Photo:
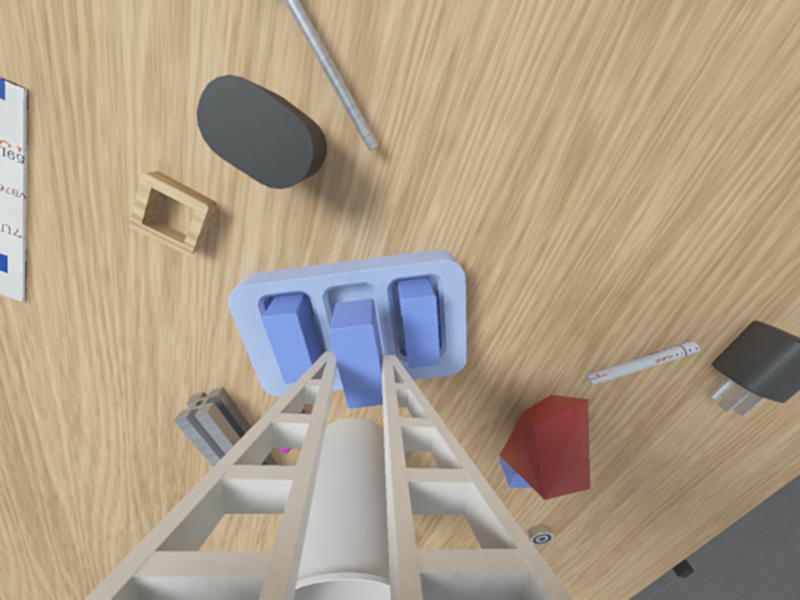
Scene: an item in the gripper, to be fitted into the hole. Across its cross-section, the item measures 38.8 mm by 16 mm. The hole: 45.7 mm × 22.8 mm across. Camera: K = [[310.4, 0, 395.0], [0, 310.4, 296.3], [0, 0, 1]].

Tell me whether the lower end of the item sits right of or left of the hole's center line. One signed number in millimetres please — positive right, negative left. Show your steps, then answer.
Leading end at [362, 339], hole at [357, 328]
Gap along the axis ≈ 18.6 mm
Pushed straight in, it lands at [363, 317]
Its miss has a component of 5.3 px right
Scale that way ≈ 2.03 px/mm
Offset = 5.3 / 2.03 = 2.6 mm
Answer: 2.6
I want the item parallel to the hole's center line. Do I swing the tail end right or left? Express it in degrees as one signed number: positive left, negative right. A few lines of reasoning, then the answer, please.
Leading end at [362, 339]
20 mm back along its center line: [359, 369]
If it were straight, that would be at [359, 369]
The difference has a component of 0.0 px left
At about 2.64 px/mm, that's 0.0 / 2.64 = 0.0 mm
Its tail end leans asin(0.0 / 20) = 0° that way
Answer: 0
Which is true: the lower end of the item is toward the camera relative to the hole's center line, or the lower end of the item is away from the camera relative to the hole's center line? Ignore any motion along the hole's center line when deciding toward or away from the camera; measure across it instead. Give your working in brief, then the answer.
Leading end at [362, 339], hole at [357, 328]
Gap along the axis ≈ 18.6 mm
Pushed straight in, it lands at [363, 317]
Its miss has a component of 11.6 px toward the camera
Scale that way ≈ 1.72 px/mm
Offset = 11.6 / 1.72 = 6.7 mm
Answer: Toward
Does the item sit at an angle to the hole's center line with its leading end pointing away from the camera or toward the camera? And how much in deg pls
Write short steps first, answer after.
If it were straight, the item would be seen about 34° from end-on
It's seen about 34° from end-on
Its tail end leans 34 - 34 = 0°
Answer: 0°
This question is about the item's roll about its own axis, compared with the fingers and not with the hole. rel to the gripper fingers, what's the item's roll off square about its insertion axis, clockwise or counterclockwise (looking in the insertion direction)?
counterclockwise
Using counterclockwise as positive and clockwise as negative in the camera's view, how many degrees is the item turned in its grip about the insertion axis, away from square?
+13°
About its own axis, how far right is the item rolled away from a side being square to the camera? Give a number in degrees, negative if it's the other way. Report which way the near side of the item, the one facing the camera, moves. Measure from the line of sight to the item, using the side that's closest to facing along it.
-13
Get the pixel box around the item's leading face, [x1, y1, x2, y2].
[335, 297, 385, 375]
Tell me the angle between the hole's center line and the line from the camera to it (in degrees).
33°
